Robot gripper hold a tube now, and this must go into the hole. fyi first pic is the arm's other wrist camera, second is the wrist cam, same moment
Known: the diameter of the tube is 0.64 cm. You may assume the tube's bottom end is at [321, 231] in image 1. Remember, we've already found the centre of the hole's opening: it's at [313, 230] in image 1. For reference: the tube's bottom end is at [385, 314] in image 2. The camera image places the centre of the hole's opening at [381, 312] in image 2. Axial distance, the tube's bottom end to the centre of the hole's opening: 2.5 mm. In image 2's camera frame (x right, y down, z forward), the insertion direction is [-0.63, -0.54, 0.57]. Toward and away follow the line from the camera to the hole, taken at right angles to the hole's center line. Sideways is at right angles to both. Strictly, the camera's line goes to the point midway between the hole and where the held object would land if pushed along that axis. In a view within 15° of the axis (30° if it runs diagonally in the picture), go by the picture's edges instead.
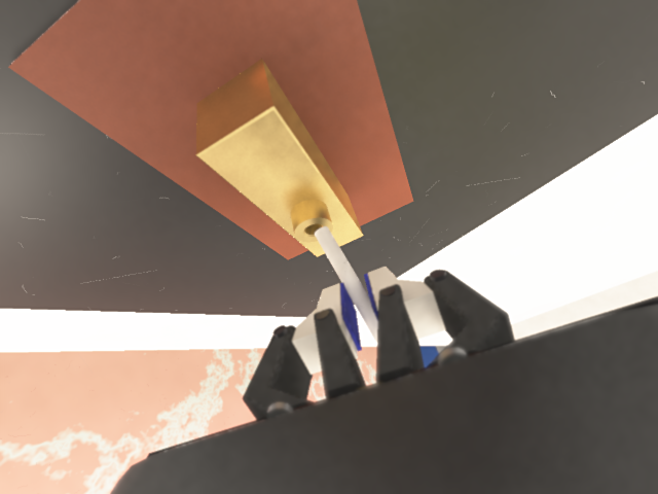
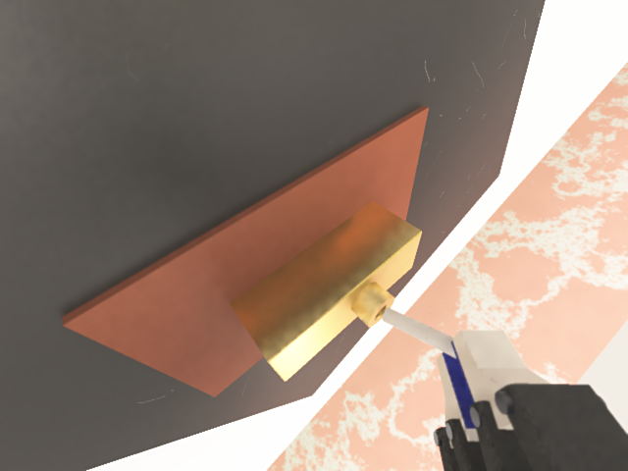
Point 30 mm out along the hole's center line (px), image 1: [330, 293]
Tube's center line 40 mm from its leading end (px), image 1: [370, 315]
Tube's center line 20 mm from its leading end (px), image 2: [434, 337]
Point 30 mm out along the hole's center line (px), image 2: [443, 368]
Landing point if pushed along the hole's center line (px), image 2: [381, 310]
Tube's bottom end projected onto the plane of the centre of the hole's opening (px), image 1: [319, 226]

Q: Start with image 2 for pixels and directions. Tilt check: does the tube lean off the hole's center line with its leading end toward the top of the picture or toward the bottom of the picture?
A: Down

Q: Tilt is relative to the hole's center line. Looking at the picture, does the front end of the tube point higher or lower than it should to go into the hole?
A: lower

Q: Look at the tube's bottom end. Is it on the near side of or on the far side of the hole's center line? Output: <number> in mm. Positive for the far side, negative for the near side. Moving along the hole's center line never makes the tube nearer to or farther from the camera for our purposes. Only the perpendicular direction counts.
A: -3

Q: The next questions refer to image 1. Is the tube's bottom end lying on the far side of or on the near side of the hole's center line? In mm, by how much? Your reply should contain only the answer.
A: Near side, 2 mm
